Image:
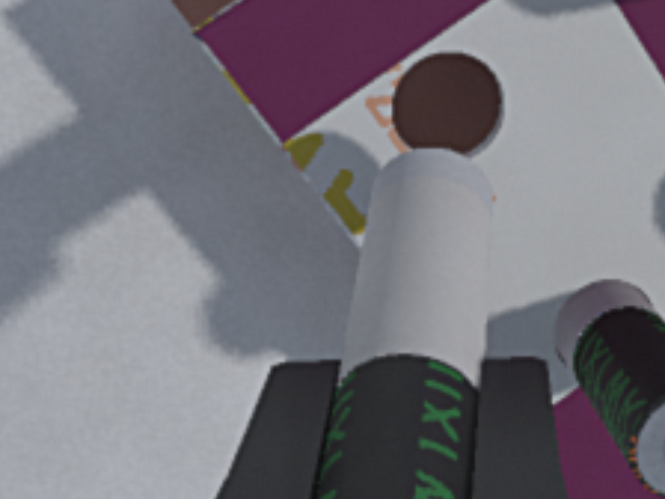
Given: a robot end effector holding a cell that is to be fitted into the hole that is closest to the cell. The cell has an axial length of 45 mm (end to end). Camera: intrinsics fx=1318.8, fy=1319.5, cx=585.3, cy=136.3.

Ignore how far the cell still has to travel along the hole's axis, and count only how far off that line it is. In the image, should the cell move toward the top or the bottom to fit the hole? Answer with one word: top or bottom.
top

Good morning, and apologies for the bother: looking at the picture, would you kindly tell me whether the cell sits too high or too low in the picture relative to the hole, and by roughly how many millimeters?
Too low, by 4.9 mm

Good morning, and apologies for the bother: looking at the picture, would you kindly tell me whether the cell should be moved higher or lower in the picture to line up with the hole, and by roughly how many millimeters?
Higher, by 4.9 mm

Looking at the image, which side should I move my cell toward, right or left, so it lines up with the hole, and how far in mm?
Right, 3.4 mm

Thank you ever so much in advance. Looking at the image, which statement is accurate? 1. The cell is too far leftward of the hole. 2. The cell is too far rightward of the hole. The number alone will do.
1

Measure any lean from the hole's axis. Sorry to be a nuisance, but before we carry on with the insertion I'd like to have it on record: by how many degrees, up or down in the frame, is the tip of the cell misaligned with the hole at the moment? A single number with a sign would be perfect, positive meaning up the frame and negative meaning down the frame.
+20°

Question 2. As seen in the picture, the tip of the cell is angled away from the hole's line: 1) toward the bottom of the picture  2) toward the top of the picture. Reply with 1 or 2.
2

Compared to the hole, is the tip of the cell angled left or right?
Right.

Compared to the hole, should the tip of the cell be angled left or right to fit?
Left.
